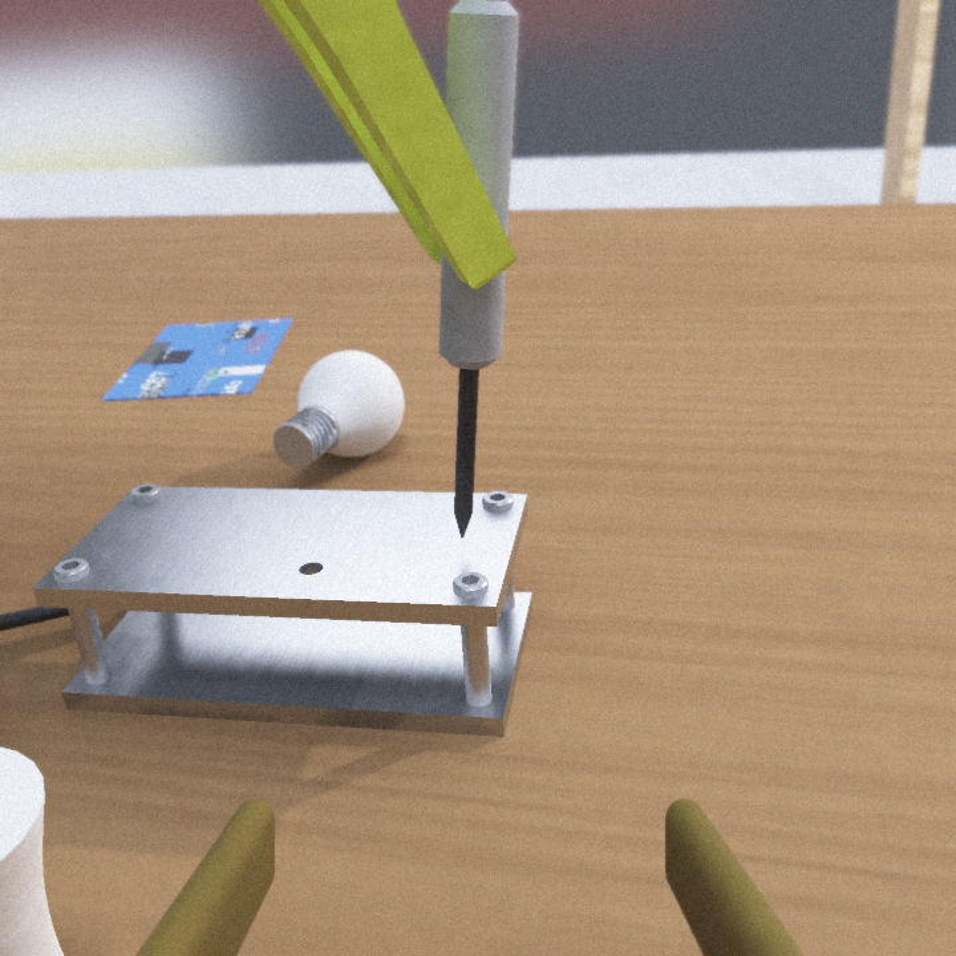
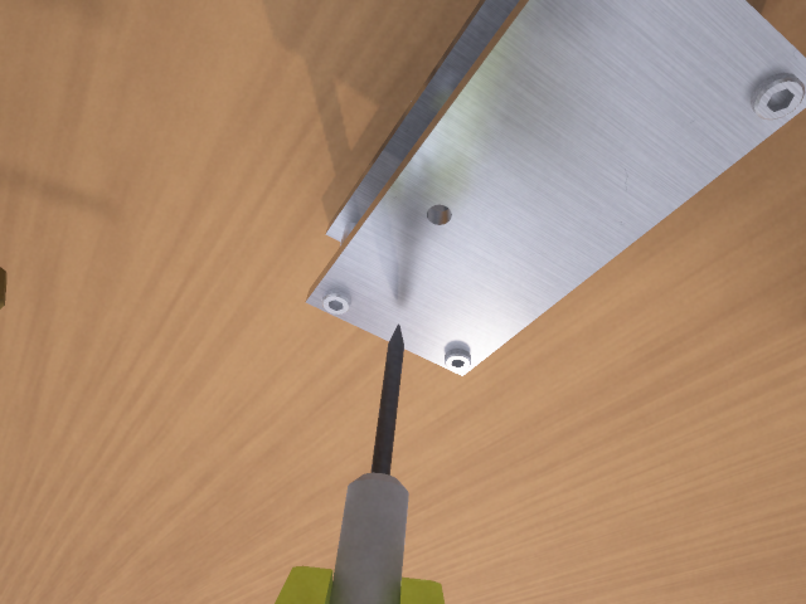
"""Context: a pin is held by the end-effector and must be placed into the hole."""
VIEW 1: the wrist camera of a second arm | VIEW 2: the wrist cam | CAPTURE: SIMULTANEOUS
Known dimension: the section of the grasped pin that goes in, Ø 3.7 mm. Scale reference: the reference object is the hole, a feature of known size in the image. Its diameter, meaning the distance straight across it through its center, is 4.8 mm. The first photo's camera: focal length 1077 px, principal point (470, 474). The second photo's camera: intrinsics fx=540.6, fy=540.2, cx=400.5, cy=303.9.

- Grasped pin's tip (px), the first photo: (462, 537)
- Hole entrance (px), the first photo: (311, 568)
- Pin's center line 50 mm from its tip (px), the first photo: (472, 285)
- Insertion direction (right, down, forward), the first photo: [0.06, 0.90, 0.43]
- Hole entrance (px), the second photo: (439, 215)
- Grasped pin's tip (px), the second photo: (398, 324)
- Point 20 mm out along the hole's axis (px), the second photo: (434, 288)
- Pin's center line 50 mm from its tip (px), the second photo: (369, 563)
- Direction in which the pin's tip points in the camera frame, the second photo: [0.10, -0.79, 0.61]
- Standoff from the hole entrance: 2.9 mm
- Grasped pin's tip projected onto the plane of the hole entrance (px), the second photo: (399, 315)
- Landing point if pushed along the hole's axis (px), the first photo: (463, 550)
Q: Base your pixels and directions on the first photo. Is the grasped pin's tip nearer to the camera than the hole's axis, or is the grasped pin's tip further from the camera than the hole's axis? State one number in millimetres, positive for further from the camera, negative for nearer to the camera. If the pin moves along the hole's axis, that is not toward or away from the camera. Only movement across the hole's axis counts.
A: +0.1
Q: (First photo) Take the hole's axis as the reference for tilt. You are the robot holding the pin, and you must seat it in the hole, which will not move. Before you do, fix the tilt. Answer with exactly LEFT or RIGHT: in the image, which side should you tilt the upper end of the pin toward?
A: LEFT
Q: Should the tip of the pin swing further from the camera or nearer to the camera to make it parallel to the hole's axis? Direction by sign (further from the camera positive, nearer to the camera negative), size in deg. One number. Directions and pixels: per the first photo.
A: +1
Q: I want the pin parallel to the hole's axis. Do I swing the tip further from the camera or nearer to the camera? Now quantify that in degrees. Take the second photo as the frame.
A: Further, 6°
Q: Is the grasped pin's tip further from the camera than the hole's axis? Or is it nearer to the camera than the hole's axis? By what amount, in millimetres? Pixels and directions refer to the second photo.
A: Further, 29.2 mm
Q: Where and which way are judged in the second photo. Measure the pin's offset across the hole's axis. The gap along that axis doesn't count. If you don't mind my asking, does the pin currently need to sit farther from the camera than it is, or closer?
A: closer
